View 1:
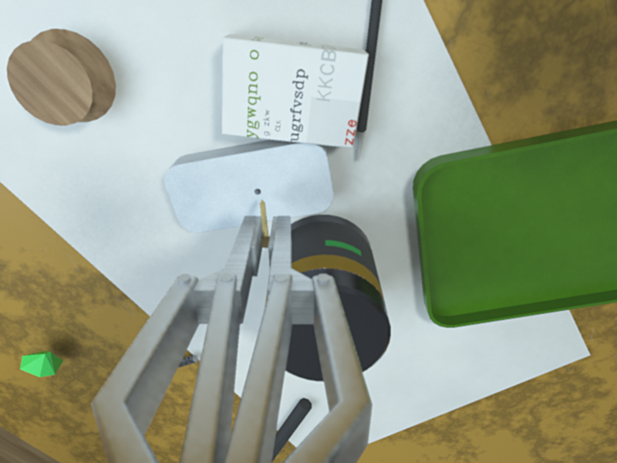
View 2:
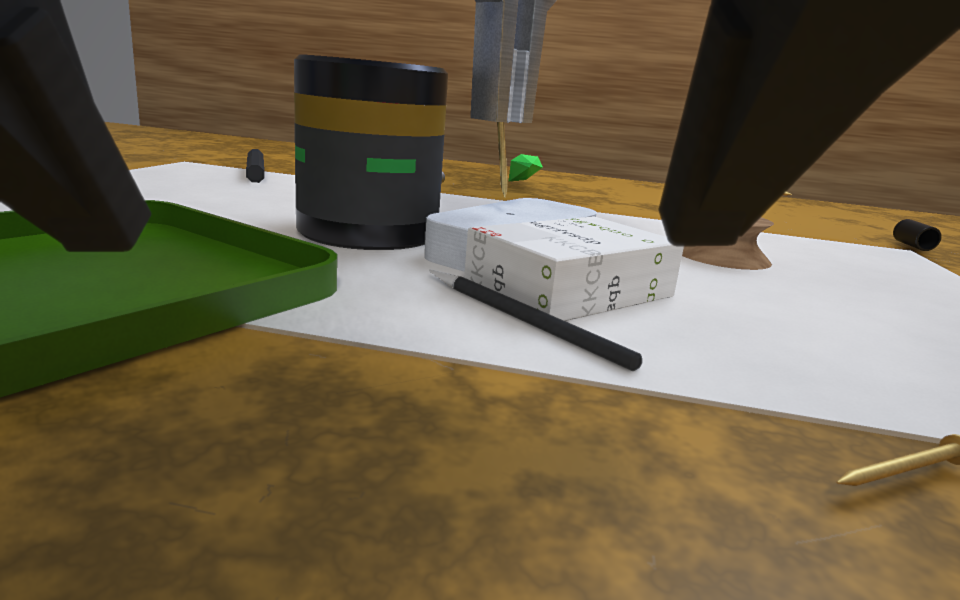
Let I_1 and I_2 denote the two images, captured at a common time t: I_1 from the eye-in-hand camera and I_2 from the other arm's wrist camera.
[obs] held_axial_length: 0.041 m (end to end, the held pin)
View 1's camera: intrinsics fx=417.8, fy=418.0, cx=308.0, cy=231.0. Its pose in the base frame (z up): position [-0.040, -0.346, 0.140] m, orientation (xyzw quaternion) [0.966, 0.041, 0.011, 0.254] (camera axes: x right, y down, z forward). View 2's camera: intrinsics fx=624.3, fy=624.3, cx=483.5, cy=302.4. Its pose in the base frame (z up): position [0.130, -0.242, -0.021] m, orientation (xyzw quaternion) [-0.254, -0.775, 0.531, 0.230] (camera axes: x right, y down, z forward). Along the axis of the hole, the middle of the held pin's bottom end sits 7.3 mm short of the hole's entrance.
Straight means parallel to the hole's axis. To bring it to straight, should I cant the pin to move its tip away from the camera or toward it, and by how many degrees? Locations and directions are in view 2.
Tip toward the camera, 2.8°

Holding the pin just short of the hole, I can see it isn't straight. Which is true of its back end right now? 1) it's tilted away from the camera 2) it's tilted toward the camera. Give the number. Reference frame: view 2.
2

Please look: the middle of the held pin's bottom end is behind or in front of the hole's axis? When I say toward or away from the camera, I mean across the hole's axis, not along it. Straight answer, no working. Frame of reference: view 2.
in front

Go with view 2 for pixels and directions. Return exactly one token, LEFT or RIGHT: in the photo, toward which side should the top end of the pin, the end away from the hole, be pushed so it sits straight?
RIGHT

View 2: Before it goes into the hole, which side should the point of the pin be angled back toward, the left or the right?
It should be angled back toward the left.

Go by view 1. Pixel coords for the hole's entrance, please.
[257, 191]

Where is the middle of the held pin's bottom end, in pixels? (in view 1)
[262, 199]

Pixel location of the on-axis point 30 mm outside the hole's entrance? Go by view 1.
[251, 216]

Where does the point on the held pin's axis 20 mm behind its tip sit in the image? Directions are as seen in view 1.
[264, 219]

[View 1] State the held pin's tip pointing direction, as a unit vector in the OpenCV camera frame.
[-0.14, -0.56, 0.82]

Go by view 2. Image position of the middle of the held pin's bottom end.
[505, 197]

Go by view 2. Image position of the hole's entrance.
[510, 213]

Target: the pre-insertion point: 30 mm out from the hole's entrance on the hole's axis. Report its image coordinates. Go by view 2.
[517, 145]

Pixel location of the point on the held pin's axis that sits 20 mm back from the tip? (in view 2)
[502, 151]

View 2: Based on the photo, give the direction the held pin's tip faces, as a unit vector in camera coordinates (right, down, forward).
[0.07, 0.93, 0.37]

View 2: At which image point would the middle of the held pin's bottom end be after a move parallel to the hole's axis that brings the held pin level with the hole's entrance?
[503, 213]

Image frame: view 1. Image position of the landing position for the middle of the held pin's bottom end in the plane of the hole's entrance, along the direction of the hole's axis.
[263, 194]

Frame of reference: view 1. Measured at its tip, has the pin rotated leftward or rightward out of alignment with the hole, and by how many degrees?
Leftward, 9.0°
